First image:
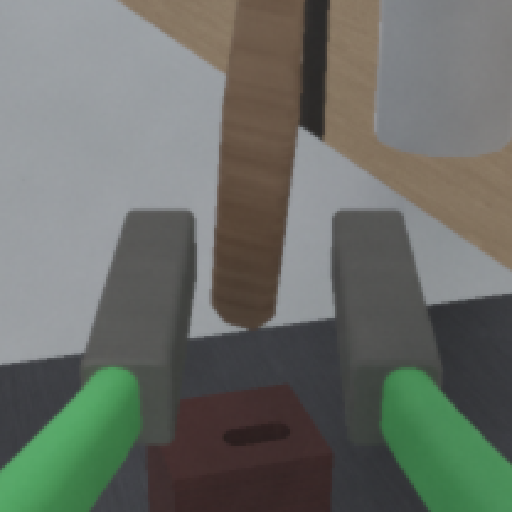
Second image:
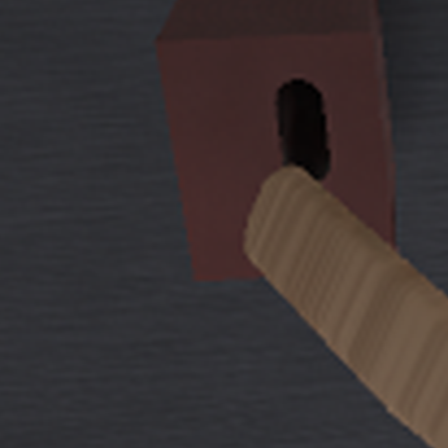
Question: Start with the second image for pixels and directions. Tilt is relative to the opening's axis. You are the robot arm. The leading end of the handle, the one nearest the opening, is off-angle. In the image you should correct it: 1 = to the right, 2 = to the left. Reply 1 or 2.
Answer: 1
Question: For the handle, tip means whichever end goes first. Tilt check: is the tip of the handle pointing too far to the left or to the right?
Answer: left
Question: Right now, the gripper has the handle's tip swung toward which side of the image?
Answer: Left
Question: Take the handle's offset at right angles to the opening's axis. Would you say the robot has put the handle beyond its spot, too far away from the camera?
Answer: Yes
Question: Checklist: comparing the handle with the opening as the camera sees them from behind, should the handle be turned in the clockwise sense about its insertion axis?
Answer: No
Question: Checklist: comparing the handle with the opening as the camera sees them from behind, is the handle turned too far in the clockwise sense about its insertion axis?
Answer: Yes
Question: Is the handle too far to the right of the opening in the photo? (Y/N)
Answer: N
